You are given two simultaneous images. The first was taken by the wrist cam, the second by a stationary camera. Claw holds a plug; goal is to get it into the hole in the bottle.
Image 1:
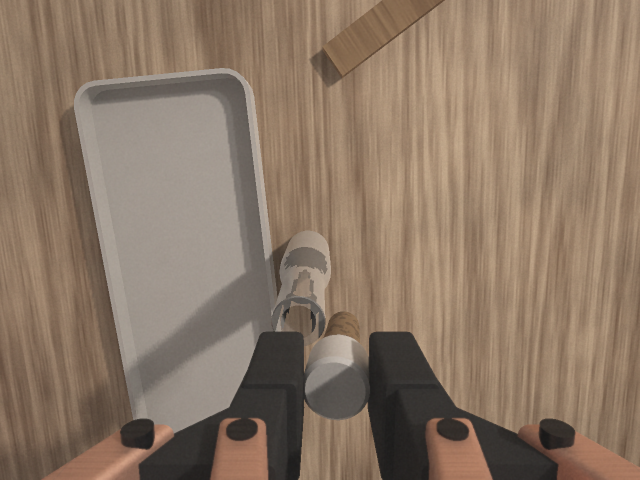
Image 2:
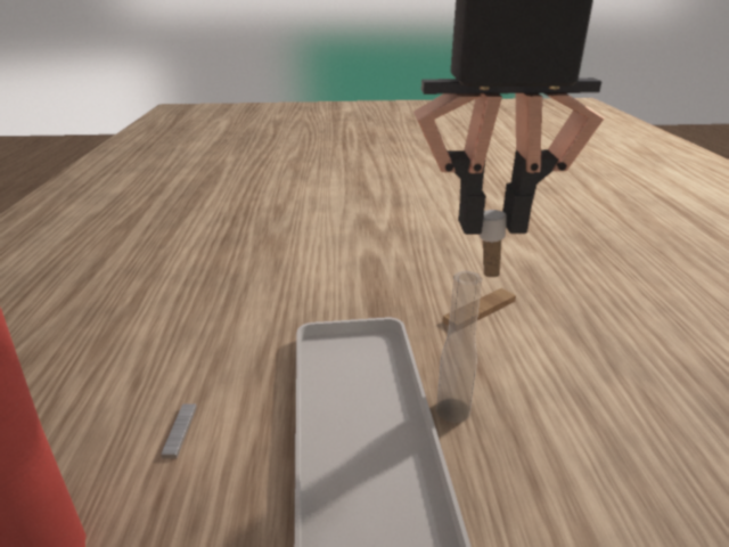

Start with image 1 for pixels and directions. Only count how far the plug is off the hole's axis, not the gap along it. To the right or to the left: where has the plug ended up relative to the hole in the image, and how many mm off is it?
To the right, 14.5 mm
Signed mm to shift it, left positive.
14.5 mm
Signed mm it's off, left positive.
-14.5 mm
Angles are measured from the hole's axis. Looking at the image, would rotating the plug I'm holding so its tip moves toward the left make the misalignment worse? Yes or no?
No
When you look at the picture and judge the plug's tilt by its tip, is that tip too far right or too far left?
The tip is too far right.
